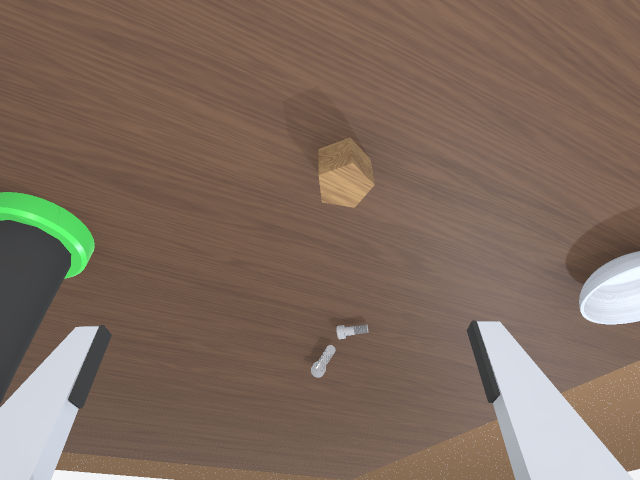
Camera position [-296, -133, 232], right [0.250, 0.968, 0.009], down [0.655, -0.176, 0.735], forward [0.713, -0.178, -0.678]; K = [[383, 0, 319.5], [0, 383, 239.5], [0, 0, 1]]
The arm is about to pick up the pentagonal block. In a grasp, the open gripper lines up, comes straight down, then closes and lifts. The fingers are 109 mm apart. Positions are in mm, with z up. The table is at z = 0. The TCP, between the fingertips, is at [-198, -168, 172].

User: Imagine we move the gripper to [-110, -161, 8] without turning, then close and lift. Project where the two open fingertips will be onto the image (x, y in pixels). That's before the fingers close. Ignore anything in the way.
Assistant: [270, 190] and [415, 189]

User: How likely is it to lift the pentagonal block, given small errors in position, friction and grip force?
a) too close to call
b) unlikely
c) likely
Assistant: b

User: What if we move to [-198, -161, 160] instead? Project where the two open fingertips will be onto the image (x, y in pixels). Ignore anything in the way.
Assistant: [142, 291] and [481, 286]

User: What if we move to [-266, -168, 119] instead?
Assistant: [18, 30] and [421, 25]

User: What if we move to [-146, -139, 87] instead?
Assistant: [275, 228] and [477, 225]

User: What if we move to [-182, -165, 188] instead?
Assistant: [133, 399] and [491, 394]
